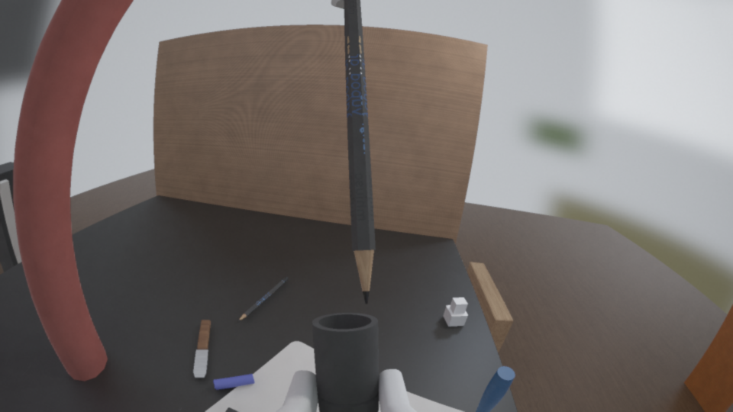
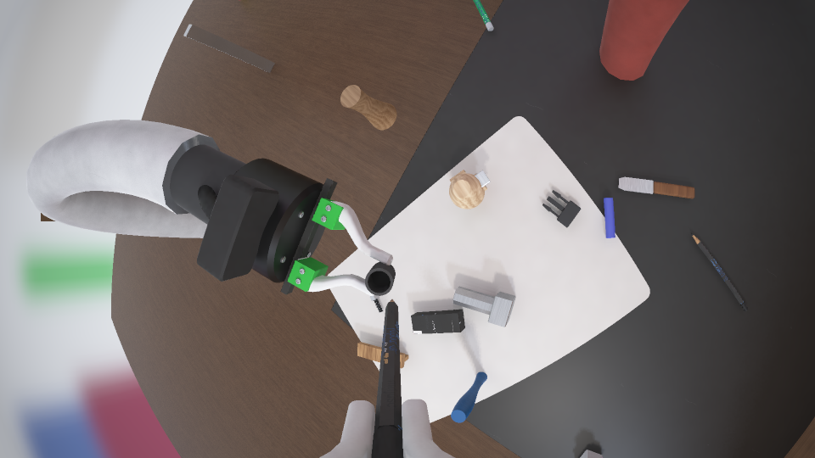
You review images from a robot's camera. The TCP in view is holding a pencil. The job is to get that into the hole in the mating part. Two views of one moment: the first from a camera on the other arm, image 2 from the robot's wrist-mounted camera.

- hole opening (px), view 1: [345, 321]
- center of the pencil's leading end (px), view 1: [366, 303]
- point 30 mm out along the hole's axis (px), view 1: [342, 212]
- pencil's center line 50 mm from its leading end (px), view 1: [359, 150]
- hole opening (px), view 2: [379, 282]
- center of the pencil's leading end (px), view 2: [392, 299]
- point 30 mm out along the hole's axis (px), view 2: [373, 293]
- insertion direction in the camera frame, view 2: [0.02, -0.06, 1.00]
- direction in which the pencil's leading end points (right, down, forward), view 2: [-0.03, -0.06, 1.00]
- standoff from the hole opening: 2.0 mm
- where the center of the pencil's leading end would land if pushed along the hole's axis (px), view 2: [392, 298]
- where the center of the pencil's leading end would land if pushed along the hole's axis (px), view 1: [366, 309]

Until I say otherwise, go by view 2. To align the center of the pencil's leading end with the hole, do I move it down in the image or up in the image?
up

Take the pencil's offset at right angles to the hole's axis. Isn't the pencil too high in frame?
No

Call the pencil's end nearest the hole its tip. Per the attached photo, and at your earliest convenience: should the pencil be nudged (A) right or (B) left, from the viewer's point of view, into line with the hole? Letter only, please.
B

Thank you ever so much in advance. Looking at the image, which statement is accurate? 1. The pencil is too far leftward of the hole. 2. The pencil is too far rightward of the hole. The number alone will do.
2

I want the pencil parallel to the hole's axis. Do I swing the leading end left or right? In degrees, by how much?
right, 3 degrees

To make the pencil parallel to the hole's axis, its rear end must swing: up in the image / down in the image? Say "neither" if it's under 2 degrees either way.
neither
